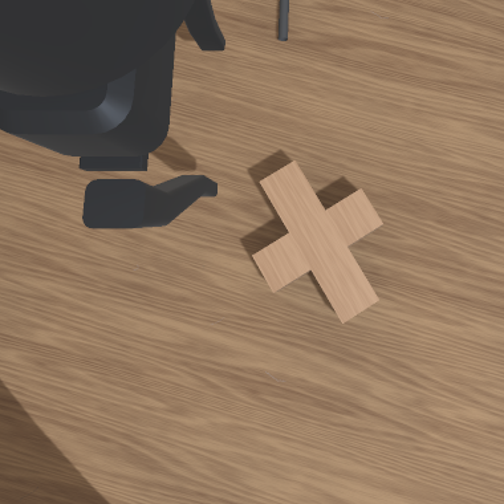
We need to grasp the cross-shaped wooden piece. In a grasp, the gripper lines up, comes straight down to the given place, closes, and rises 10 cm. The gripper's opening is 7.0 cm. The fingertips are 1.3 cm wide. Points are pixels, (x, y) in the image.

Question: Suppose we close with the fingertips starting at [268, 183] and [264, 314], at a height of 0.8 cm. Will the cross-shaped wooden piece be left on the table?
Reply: Yes
